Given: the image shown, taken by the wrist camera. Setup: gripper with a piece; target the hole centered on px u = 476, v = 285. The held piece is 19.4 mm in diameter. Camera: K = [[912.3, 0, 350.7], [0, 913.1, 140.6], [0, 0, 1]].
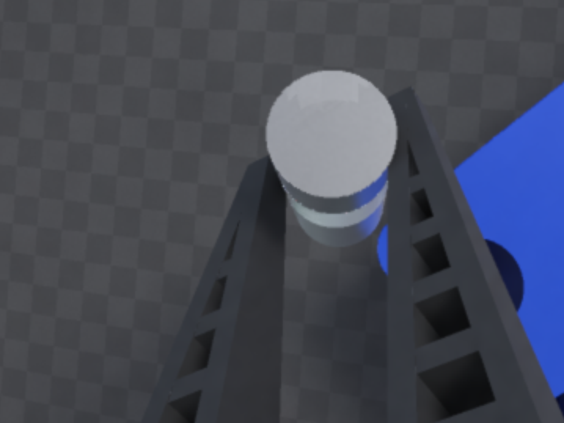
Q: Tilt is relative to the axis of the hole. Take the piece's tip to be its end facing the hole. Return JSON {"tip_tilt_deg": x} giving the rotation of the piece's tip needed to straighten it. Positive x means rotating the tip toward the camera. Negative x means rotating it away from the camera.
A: {"tip_tilt_deg": 21.4}
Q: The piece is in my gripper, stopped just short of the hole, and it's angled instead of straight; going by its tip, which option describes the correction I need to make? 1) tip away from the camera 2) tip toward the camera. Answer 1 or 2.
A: 2
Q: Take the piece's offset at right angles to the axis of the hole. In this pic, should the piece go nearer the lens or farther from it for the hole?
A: Nearer
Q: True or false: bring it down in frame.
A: True
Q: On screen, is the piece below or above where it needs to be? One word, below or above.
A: above
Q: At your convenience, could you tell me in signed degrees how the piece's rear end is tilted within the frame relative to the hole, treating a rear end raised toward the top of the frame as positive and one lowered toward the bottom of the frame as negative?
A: +6.3°
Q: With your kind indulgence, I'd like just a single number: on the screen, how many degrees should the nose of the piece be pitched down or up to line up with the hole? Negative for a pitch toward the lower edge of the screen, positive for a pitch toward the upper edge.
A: +6.3°
